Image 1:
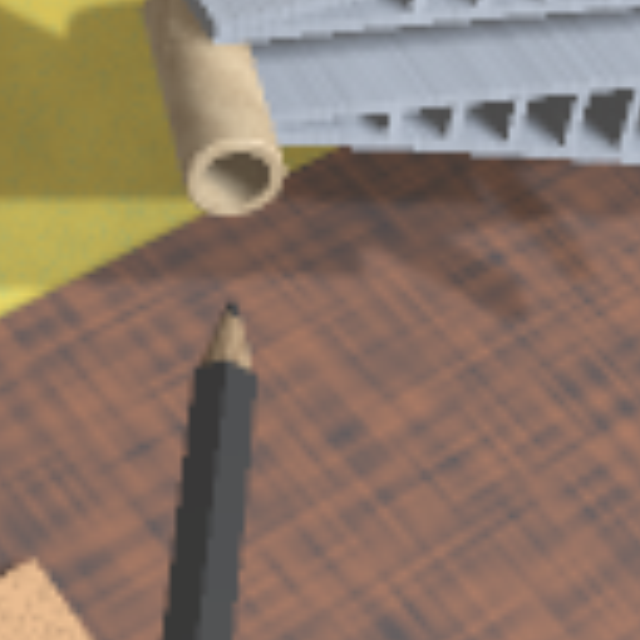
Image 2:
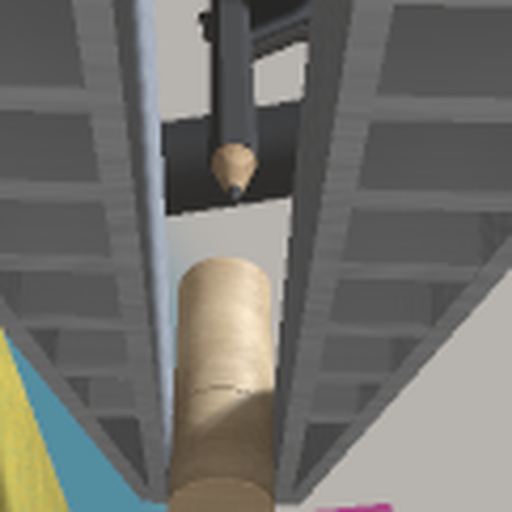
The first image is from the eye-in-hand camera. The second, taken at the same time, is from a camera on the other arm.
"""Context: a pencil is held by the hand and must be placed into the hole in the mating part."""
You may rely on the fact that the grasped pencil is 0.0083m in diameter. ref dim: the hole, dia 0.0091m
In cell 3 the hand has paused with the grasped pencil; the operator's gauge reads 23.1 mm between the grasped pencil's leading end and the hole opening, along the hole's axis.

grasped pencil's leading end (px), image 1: (232, 302)
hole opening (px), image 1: (235, 179)
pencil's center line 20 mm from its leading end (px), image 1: (219, 430)
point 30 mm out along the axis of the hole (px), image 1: (280, 351)
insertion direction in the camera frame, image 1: [-0.11, -0.80, 0.59]
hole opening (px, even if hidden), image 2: (224, 288)
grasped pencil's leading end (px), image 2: (234, 201)
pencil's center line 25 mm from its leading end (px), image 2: (232, 132)
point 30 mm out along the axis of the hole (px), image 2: (227, 148)
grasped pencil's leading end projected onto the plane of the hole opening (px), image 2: (233, 311)
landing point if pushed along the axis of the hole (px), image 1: (200, 173)
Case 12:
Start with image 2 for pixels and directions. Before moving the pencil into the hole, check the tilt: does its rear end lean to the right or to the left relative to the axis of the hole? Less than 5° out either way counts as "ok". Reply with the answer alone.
ok
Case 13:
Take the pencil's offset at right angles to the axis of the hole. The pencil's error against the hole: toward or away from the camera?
Away
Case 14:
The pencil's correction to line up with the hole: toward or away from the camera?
Toward
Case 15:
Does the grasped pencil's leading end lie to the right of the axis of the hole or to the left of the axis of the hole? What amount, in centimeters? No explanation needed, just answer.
0.12 cm right
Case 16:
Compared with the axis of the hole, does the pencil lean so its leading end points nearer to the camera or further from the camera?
nearer
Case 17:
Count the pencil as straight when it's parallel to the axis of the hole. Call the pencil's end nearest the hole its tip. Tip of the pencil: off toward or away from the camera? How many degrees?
Toward, 14°
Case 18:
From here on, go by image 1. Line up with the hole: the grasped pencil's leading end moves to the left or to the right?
right
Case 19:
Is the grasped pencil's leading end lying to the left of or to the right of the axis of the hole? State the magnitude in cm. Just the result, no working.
0.40 cm left
